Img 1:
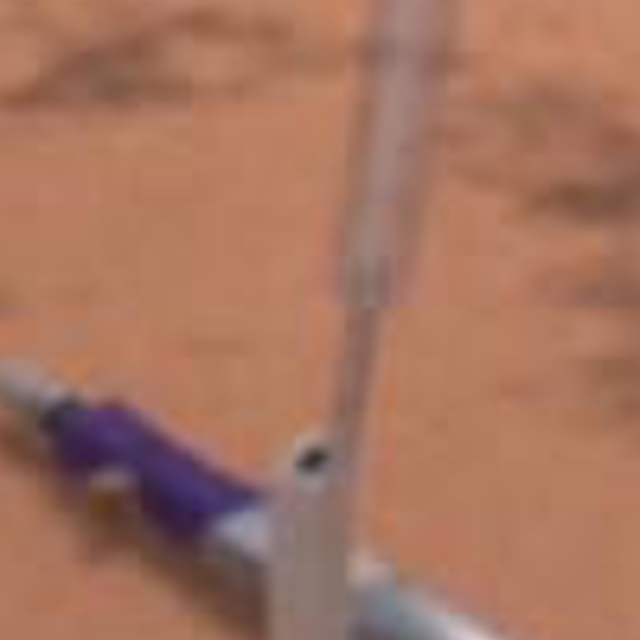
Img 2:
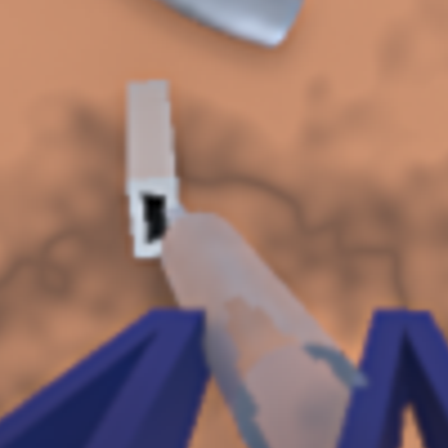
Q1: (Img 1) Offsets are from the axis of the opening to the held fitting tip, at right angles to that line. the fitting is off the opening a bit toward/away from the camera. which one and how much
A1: toward, 1.7 mm
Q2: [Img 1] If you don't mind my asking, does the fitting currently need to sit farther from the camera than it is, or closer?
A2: farther
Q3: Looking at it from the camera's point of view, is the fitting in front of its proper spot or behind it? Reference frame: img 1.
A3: front
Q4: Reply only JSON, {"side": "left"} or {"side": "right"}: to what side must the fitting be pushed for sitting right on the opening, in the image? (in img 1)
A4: {"side": "left"}
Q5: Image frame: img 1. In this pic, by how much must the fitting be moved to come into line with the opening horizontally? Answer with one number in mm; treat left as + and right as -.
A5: +2.4 mm
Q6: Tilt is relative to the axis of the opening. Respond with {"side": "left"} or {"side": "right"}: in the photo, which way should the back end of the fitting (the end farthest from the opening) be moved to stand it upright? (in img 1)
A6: {"side": "left"}
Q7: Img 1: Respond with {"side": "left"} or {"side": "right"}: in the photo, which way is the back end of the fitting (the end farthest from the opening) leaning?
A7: {"side": "right"}
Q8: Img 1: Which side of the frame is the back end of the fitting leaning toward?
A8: Right
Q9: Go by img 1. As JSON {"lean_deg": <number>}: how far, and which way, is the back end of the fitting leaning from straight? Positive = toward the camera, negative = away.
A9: {"lean_deg": -10}
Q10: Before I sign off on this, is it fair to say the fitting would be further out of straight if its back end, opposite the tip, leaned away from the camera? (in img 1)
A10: Yes
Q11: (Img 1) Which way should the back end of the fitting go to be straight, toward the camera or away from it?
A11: Toward the camera, by 10°.
